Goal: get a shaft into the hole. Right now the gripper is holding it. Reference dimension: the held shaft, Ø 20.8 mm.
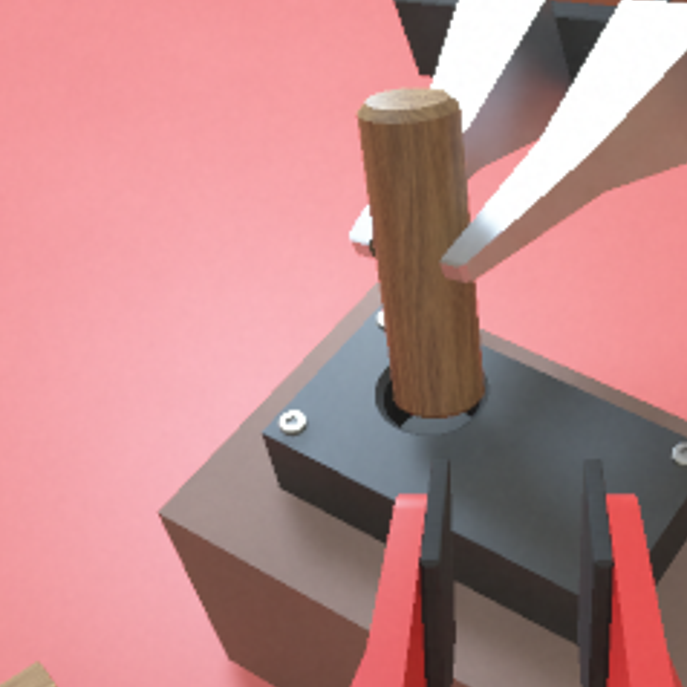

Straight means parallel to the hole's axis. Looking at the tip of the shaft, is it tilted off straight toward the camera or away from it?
Toward
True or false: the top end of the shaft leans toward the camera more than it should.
False
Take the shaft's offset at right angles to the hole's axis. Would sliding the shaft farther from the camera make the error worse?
No
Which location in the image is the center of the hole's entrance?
[431, 391]
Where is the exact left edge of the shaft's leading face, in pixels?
[404, 405]
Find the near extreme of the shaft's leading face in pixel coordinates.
[442, 418]
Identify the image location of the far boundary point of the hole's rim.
[427, 355]
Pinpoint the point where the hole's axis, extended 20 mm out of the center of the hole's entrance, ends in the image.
[423, 332]
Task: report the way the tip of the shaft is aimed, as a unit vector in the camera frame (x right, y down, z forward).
[0.06, 0.81, 0.58]
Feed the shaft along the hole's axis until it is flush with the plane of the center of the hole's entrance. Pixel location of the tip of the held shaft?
[443, 425]
